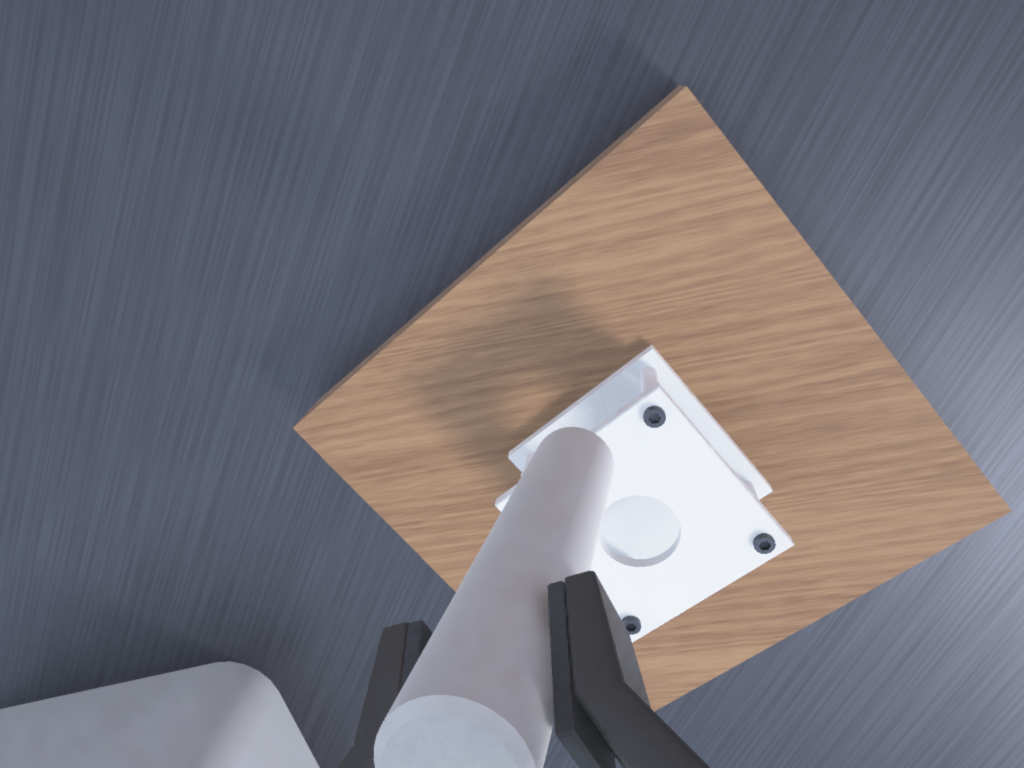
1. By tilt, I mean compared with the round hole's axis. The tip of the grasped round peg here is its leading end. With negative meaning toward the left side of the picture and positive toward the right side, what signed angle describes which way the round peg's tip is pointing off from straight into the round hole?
+5°
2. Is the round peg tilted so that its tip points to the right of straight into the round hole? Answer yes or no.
yes
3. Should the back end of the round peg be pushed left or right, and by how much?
Right, 5°
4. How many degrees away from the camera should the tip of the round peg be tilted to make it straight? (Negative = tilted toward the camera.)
-8°
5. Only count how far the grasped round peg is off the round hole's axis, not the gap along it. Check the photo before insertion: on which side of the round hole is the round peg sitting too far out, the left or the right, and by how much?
The left, 15.7 mm
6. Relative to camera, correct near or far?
Far
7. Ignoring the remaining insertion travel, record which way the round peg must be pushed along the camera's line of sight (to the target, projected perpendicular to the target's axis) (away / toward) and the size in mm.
Away, 30.3 mm
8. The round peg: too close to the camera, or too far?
Too close
